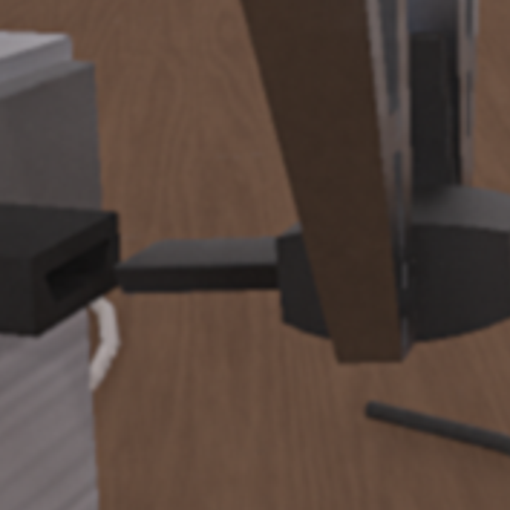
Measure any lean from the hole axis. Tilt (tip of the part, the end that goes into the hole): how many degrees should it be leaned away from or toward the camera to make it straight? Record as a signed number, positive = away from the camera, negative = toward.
5°

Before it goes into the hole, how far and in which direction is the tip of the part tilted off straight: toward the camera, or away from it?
5° toward the camera

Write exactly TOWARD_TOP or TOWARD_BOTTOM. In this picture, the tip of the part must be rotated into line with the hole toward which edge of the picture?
TOWARD_TOP

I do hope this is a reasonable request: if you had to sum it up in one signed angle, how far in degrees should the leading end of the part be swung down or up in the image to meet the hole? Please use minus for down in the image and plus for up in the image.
+6°

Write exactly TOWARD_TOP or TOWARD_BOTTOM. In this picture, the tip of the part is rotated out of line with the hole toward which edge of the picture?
TOWARD_BOTTOM

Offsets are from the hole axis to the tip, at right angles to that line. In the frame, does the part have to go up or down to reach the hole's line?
It has to go down in the frame.

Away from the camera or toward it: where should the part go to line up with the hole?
Toward it
